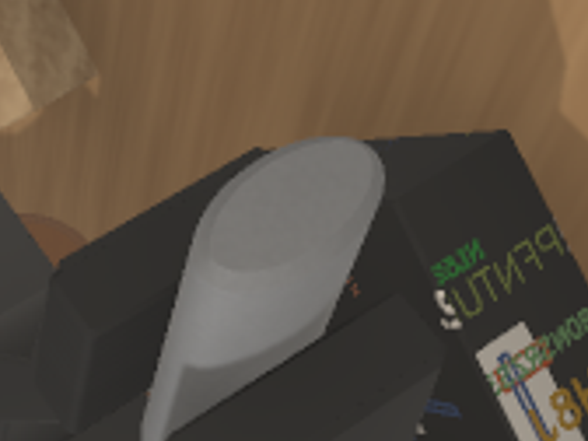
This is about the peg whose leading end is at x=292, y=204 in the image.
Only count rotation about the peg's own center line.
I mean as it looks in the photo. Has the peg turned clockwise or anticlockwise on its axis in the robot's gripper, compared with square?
anticlockwise
